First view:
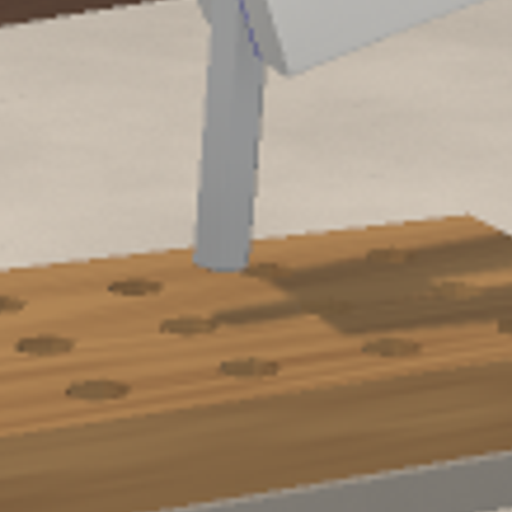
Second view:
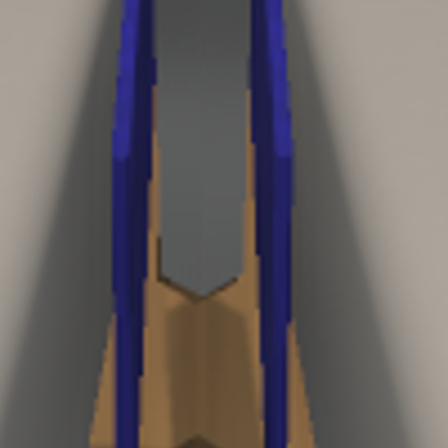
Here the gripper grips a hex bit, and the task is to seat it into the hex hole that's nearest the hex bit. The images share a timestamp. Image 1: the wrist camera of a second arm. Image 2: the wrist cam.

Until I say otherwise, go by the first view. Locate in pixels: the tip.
[221, 263]

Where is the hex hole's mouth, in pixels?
[189, 325]

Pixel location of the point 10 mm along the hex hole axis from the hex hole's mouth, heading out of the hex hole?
[189, 243]

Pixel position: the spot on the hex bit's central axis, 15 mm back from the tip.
[231, 141]

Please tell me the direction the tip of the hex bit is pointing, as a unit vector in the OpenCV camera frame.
[-0.10, 0.93, 0.35]

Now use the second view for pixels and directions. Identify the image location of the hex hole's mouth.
[196, 259]

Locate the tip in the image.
[202, 254]

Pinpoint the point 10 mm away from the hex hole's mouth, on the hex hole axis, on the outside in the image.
[209, 188]

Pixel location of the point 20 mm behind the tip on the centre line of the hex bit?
[202, 104]

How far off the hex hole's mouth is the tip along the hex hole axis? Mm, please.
7.2 mm

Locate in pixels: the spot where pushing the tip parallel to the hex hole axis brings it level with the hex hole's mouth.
[192, 304]

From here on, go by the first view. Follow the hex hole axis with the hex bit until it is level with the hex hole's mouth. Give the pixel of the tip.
[221, 322]

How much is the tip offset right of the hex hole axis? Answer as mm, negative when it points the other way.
3.7

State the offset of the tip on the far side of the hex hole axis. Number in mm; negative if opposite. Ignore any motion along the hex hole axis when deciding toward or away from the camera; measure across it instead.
1.2

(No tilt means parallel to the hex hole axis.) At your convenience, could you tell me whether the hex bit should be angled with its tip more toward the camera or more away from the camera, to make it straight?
Toward

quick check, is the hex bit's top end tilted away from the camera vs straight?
no

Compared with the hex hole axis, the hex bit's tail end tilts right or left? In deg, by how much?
4 deg right

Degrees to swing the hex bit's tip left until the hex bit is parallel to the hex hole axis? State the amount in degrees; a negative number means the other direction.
-4

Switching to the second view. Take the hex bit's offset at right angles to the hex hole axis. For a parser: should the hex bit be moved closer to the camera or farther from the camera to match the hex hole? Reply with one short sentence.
It should be moved farther from the camera.

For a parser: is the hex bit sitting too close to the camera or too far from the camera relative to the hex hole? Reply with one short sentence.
It is too close to the camera.
